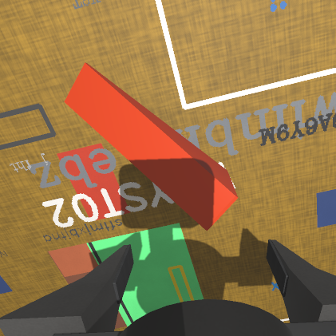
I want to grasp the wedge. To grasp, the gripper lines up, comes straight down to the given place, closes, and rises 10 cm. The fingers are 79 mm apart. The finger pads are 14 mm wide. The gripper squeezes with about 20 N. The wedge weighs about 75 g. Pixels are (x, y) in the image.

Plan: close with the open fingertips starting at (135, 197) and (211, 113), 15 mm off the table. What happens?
It's held firmly, and lifts cleanly.
